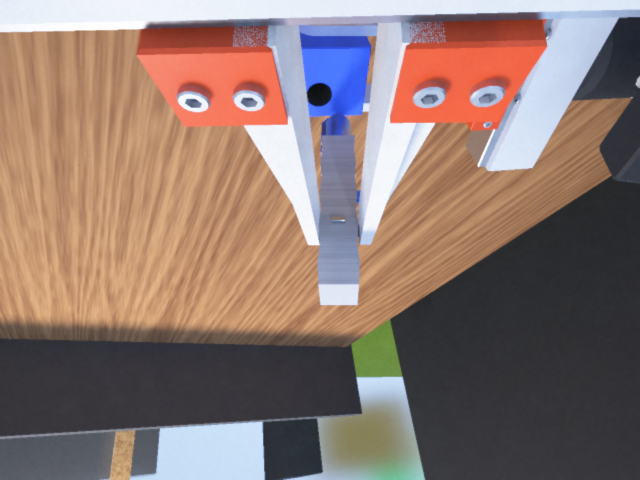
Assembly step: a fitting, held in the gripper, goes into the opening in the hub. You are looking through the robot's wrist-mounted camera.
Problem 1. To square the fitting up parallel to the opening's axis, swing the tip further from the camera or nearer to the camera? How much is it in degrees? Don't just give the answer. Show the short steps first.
If it were straight, the fitting would be seen about 35° from end-on
It's seen about 39° from end-on
Its tail end leans 39 - 35 = 4° further from the camera, so its tip points nearer to the camera
Answer: Further, 4°

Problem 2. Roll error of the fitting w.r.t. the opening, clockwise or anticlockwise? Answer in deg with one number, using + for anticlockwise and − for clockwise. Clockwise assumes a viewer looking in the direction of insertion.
+5

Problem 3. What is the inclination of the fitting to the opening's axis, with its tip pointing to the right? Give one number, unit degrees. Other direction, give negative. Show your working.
Tip at (338, 119)
50 mm back along its center line: (338, 198)
If it were straight, that would be at (356, 189)
The difference has a component of 19.3 px to the left
At about 2.42 px/mm, that's 19.3 / 2.42 = 8.0 mm
Its tail end leans asin(8.0 / 50) = 9° that way, so its tip points to the right
Answer: +9

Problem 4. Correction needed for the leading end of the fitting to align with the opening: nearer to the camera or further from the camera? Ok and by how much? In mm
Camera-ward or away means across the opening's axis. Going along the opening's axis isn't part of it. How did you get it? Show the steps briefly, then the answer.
Tip at (338, 119), opening at (319, 94)
Gap along the axis ≈ 3.5 mm
Pushed straight in, it lands at (337, 115)
Its miss has a component of 24.2 px further from the camera
Scale that way ≈ 1.84 px/mm
Offset = 24.2 / 1.84 = 13.2 mm
Answer: Nearer, 13.2 mm

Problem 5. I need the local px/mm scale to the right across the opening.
2.1

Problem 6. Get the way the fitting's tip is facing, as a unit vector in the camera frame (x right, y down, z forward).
[0.01, -0.83, 0.56]

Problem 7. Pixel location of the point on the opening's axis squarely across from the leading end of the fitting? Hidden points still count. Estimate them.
(320, 98)
